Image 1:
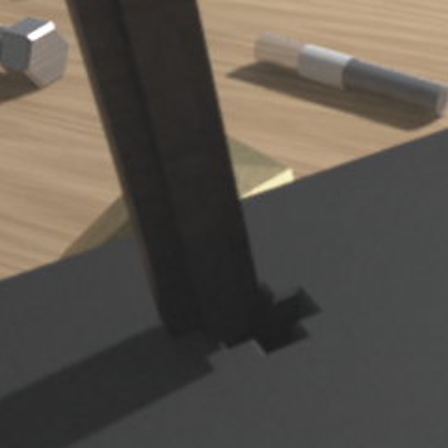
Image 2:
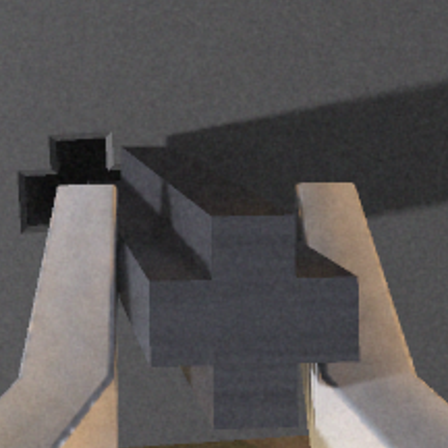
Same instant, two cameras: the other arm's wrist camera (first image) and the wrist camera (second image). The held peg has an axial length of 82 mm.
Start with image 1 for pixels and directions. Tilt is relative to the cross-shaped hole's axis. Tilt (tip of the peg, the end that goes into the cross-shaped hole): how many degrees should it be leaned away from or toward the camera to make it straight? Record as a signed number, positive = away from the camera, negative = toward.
-2°
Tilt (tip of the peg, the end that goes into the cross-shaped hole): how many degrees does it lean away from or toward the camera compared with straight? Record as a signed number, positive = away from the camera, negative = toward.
2°
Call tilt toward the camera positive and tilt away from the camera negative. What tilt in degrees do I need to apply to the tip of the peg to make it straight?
+2°
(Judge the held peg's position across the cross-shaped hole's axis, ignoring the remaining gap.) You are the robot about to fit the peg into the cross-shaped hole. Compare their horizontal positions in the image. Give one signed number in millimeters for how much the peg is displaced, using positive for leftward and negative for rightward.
+7.1 mm
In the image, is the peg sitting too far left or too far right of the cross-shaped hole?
Left
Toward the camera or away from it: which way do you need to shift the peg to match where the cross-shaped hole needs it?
Away
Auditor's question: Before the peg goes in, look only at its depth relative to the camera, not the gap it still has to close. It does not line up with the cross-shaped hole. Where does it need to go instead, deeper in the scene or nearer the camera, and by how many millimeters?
Deeper in the scene, 1.7 mm
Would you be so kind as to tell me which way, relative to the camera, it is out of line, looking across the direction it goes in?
Toward the camera
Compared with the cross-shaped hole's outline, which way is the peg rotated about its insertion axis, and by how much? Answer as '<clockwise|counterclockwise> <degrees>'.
clockwise 3
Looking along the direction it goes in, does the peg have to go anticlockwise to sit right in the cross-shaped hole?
Yes
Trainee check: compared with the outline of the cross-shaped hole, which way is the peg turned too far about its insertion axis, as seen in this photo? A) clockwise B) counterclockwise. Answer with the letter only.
A
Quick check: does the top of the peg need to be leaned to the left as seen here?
No.
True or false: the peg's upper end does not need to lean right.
false
